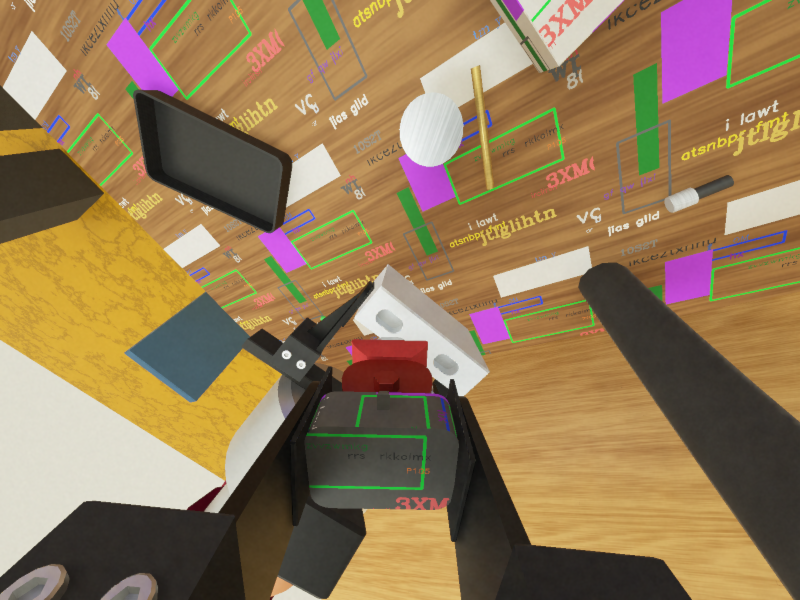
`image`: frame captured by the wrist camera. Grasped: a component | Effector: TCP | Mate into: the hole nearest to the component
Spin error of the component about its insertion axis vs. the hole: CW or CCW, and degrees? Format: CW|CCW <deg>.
CCW 38
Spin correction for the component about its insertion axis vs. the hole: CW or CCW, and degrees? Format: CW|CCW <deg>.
CW 38
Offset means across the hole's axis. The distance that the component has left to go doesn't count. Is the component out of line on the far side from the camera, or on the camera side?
On the far side from the camera, 3 mm.
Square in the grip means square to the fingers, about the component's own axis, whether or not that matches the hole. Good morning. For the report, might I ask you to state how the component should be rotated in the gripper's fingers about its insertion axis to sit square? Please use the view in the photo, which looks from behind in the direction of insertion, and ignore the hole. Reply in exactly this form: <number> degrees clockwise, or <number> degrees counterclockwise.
4 degrees clockwise
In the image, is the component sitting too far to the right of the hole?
Yes
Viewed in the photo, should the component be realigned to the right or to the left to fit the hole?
Left
